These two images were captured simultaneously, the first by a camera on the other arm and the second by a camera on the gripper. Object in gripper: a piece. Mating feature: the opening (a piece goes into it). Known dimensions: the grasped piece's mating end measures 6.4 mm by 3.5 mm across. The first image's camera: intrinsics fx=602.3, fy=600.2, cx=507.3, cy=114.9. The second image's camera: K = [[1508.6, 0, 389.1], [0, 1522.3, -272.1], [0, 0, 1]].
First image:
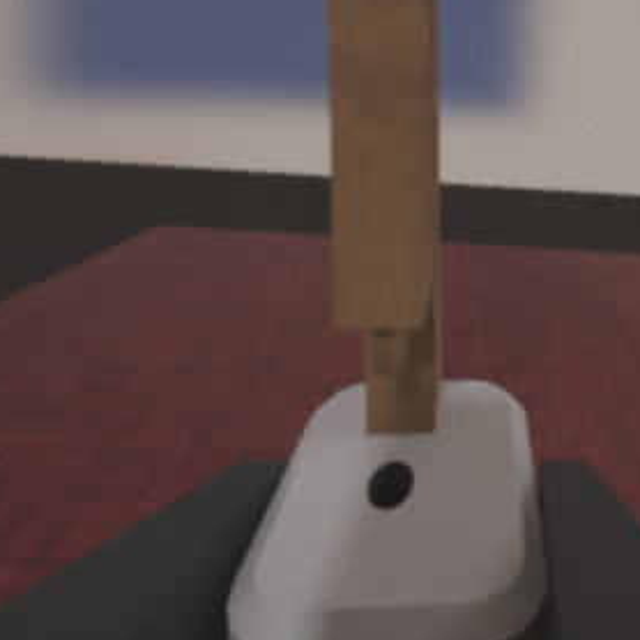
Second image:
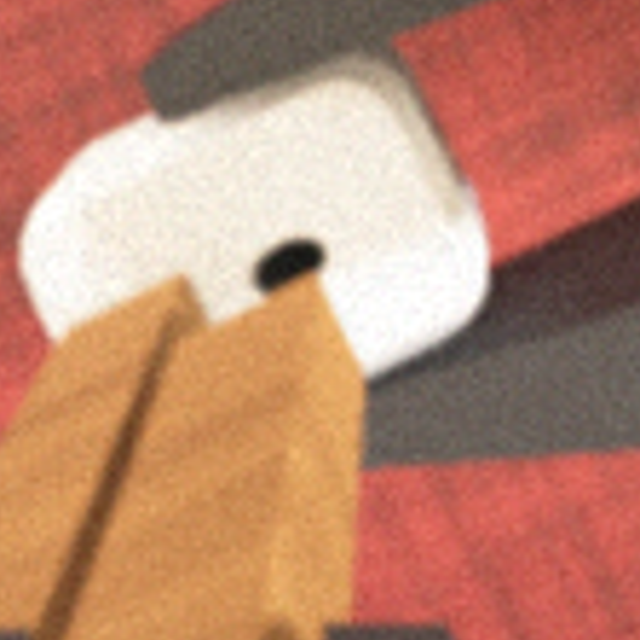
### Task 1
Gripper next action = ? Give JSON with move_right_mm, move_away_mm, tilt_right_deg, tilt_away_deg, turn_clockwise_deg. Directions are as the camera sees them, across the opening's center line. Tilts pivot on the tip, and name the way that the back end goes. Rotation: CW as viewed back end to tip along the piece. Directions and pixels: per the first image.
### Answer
{"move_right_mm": 0.0, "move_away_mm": 0.0, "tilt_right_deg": 0, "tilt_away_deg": 0, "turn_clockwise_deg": 0}
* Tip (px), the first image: (389, 362)
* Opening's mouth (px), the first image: (390, 483)
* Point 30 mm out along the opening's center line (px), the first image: (387, 212)
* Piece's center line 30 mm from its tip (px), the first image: (385, 81)
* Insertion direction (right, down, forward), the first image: [0.00, 1.00, 0.08]
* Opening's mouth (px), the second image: (289, 266)
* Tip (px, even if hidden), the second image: (277, 322)
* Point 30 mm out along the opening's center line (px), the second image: (258, 408)
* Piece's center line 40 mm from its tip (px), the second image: (220, 590)
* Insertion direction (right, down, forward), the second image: [0.01, 0.01, 1.00]
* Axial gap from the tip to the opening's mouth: 1.37 cm
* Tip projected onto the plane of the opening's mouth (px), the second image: (289, 266)
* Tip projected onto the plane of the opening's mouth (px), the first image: (390, 484)
